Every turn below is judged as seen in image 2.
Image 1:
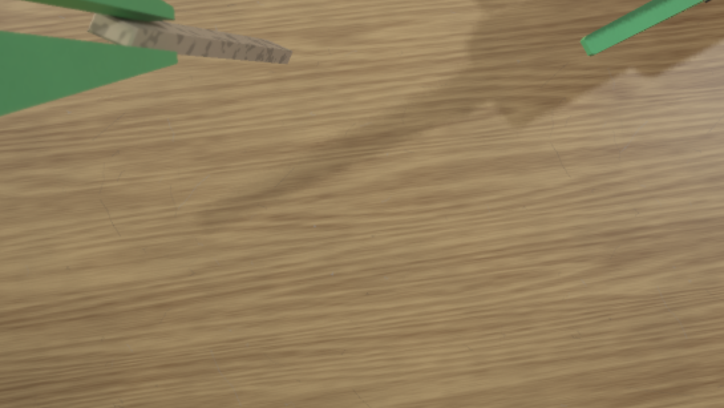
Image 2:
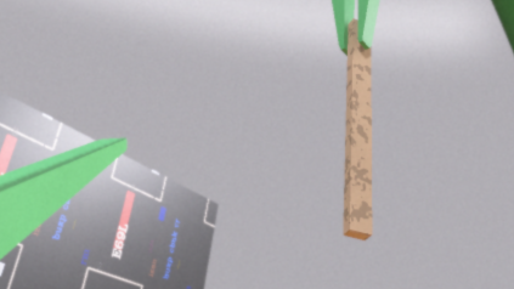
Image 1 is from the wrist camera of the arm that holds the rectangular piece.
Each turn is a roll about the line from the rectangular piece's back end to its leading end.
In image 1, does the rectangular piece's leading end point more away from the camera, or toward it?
Away
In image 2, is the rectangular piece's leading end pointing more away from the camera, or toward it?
Toward
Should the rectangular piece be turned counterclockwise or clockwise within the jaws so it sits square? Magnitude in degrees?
Clockwise, 27 degrees
